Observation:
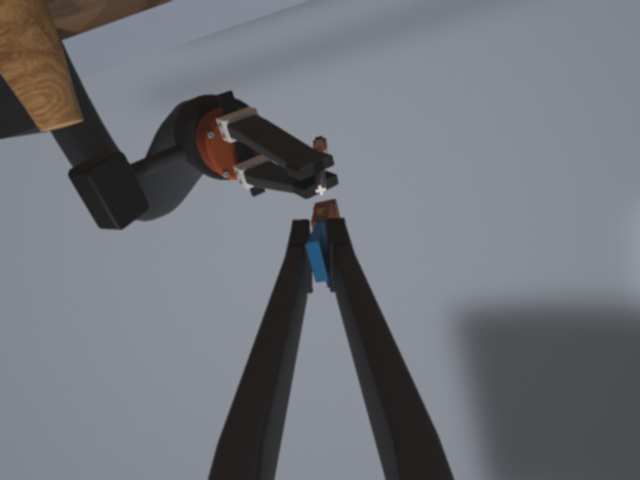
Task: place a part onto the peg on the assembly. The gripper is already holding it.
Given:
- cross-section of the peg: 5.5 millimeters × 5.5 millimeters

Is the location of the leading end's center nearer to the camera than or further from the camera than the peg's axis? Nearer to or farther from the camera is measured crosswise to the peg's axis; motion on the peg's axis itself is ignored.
Further

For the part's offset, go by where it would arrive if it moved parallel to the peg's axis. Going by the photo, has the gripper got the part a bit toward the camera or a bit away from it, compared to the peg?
A bit away from the camera, 2.5 mm.

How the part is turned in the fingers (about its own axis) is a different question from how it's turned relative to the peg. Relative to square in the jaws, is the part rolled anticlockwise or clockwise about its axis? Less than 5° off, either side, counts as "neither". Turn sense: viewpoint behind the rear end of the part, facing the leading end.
Anticlockwise

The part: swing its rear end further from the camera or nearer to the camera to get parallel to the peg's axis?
Further

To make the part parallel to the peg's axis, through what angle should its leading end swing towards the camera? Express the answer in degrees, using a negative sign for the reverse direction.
12

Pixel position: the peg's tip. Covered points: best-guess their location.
(320, 190)

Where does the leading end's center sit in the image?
(327, 211)

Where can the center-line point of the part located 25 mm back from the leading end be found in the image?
(324, 225)

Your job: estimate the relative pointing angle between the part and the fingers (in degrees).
18

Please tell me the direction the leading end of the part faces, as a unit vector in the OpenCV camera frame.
[0.07, -0.32, 0.95]

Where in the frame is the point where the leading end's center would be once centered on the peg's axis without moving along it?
(320, 206)

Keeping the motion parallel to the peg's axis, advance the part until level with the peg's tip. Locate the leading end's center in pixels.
(326, 194)

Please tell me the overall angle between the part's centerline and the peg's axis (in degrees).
13
